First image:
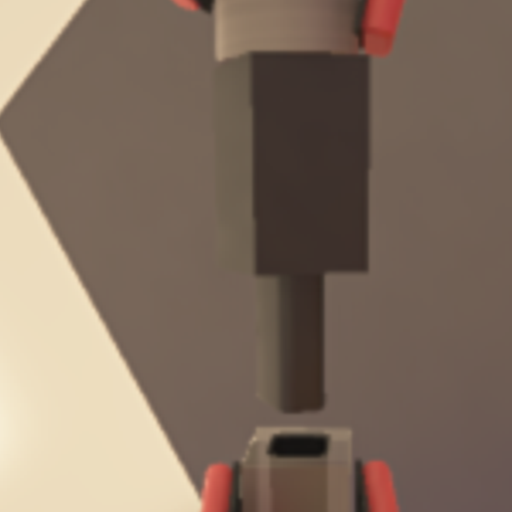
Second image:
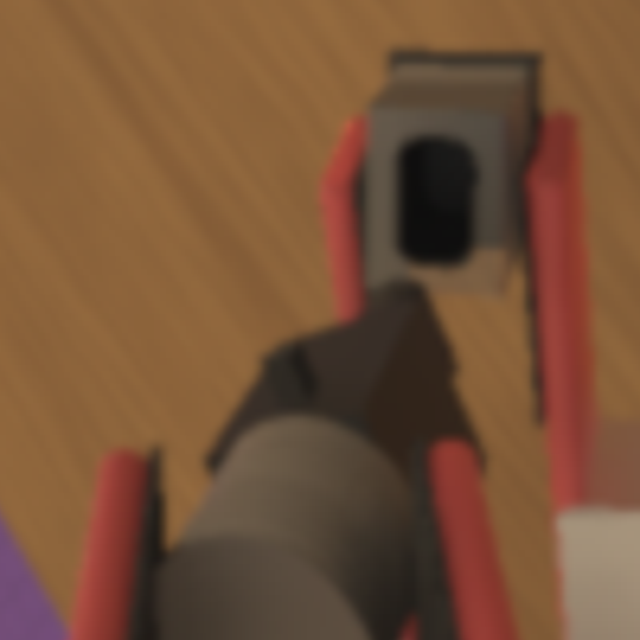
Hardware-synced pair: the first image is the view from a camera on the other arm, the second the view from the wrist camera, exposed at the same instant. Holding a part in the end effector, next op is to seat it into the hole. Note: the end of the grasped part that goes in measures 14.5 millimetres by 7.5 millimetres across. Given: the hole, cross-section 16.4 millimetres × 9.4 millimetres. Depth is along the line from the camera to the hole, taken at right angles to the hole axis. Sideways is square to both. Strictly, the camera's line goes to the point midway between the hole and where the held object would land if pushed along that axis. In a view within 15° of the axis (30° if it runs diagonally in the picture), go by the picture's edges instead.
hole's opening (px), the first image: (299, 444)
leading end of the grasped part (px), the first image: (290, 403)
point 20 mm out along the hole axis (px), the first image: (299, 329)
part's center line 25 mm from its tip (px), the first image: (289, 243)
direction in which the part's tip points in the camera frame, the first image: [0.01, 0.98, 0.18]
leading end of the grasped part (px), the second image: (416, 331)
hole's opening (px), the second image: (435, 203)
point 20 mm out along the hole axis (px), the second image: (406, 257)
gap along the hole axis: 10.1 mm
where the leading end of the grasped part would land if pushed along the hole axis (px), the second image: (430, 301)
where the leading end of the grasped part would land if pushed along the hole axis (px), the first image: (291, 465)
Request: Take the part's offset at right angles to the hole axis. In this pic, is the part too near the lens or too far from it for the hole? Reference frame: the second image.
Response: Too far
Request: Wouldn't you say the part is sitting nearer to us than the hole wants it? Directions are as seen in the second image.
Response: No
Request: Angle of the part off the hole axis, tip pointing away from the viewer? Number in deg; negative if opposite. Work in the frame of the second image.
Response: 0
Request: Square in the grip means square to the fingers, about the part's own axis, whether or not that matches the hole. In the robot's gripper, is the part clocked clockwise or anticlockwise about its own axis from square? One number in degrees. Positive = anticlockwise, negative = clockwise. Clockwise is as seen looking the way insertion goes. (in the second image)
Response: 23
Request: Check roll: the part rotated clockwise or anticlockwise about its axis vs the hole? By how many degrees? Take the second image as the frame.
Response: 23° anticlockwise
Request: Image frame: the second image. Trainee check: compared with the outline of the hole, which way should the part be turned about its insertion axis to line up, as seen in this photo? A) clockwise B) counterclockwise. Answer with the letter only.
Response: A
